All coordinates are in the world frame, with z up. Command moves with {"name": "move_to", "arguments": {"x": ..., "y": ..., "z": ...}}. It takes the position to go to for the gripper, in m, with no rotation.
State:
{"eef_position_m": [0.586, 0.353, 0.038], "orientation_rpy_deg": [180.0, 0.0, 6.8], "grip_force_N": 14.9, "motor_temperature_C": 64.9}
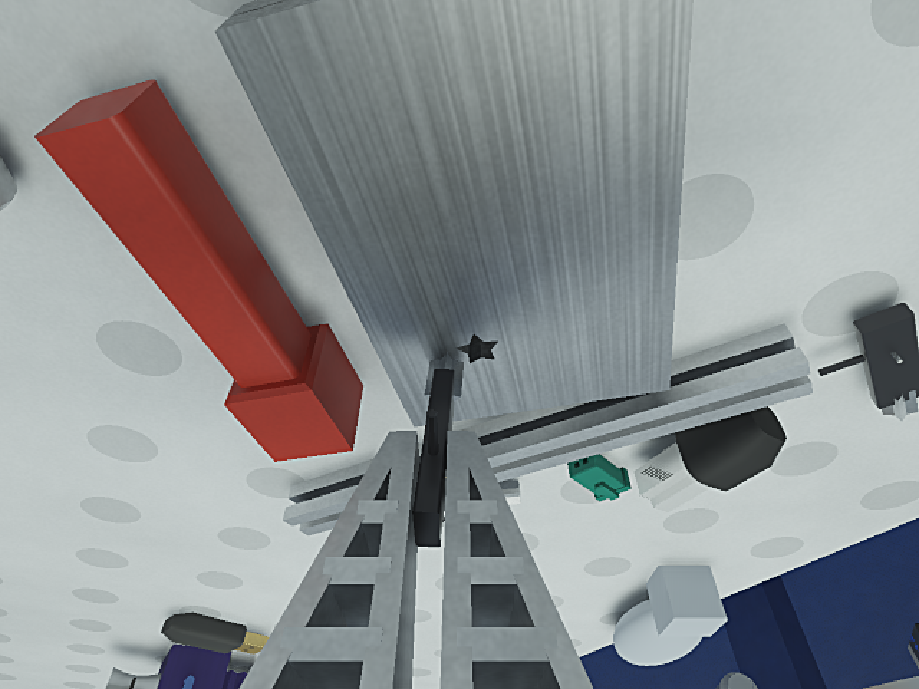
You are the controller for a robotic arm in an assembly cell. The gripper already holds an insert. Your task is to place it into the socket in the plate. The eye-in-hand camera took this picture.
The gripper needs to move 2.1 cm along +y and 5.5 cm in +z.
{"name": "move_to", "arguments": {"x": 0.586, "y": 0.374, "z": 0.093}}
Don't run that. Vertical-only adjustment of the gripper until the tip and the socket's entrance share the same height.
{"name": "move_to", "arguments": {"x": 0.586, "y": 0.353, "z": 0.037}}
